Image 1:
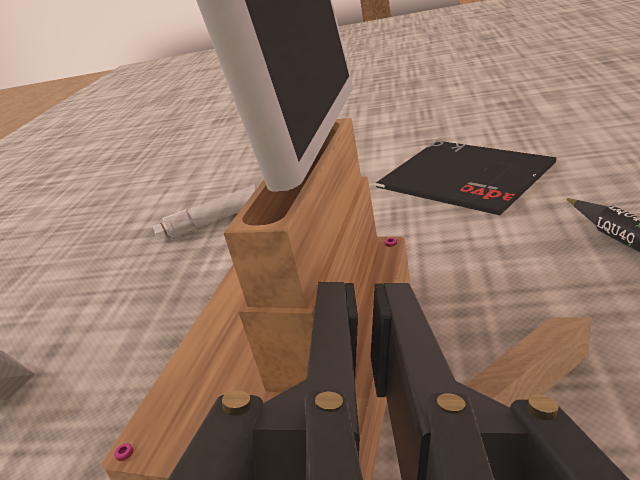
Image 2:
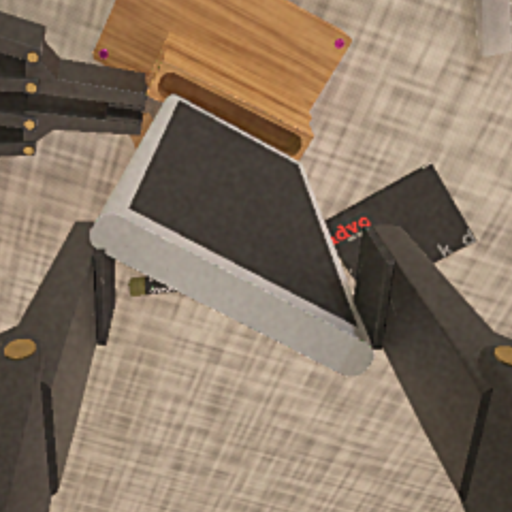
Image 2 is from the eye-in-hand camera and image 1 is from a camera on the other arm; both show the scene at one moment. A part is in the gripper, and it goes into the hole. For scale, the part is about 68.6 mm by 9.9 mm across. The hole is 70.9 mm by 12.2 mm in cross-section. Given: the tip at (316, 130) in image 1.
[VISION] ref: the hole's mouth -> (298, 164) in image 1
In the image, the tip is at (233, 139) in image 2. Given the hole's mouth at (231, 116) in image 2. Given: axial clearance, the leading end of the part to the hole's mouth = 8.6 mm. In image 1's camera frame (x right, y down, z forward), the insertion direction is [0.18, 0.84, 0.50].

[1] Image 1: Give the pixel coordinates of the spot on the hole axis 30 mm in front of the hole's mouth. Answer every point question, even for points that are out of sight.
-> (275, 66)
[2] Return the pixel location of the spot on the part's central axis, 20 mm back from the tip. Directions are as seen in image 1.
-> (297, 66)
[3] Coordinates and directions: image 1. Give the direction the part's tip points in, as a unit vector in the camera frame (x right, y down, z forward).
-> [0.27, 0.80, 0.54]
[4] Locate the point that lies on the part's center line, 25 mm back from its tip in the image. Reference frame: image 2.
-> (233, 155)
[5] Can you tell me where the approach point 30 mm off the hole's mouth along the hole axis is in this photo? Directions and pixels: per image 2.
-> (232, 139)
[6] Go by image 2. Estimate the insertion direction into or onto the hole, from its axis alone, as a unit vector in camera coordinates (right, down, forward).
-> [0.04, -0.40, 0.92]
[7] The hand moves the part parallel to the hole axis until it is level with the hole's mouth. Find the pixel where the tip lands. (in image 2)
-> (233, 132)
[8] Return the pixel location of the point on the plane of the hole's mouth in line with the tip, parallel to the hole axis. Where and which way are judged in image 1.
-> (321, 157)
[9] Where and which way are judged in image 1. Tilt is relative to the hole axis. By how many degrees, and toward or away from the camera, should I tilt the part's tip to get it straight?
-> 2 degrees, toward the camera.
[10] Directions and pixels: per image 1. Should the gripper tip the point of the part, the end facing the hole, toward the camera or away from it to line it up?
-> Toward the camera
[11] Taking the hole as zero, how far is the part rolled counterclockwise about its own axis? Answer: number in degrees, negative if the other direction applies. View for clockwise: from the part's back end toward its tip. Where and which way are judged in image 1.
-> -1
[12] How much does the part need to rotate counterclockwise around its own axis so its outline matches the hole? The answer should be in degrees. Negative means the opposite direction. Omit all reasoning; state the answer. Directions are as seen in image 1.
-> 1
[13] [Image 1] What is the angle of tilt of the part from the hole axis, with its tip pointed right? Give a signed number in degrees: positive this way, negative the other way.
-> 5
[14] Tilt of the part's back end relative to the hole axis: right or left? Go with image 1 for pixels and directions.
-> left
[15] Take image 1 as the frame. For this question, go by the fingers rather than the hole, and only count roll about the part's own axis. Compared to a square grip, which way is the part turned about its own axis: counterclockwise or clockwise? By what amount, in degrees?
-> 27 degrees clockwise
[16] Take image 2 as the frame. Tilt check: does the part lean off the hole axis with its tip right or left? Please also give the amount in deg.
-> 1 degree right
